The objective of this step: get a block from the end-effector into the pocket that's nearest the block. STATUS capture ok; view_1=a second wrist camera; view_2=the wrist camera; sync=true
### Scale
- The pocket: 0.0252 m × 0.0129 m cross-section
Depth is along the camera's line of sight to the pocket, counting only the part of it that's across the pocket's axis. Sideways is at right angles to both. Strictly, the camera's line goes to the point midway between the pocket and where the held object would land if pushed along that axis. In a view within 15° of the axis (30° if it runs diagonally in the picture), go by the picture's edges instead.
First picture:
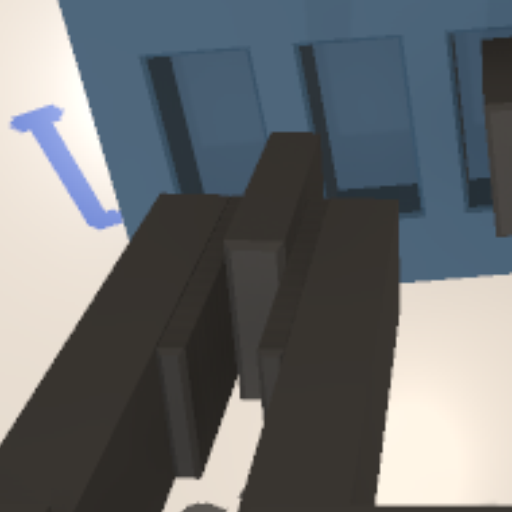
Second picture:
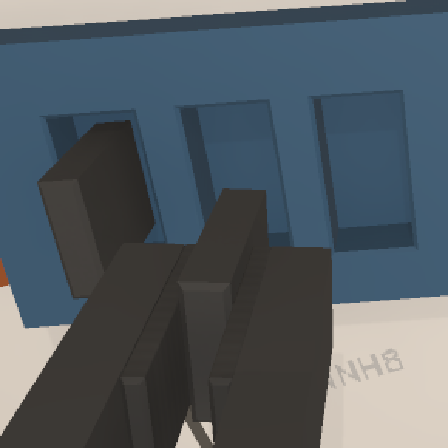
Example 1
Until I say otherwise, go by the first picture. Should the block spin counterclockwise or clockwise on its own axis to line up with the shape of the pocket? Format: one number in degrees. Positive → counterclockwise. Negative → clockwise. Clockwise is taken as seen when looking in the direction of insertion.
6.7
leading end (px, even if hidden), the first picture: [301, 201]
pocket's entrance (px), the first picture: [362, 134]
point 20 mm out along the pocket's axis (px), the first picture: [347, 197]
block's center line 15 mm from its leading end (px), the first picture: [281, 263]
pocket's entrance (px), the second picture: [237, 186]
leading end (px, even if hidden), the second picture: [249, 249]
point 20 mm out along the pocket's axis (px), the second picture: [212, 241]
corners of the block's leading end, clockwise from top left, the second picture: [230, 191], [261, 192], [267, 303], [238, 302]
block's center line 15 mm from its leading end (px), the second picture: [229, 303]
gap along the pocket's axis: 21.7 mm
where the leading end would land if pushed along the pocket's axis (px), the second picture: [271, 189]
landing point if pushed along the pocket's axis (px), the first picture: [324, 131]
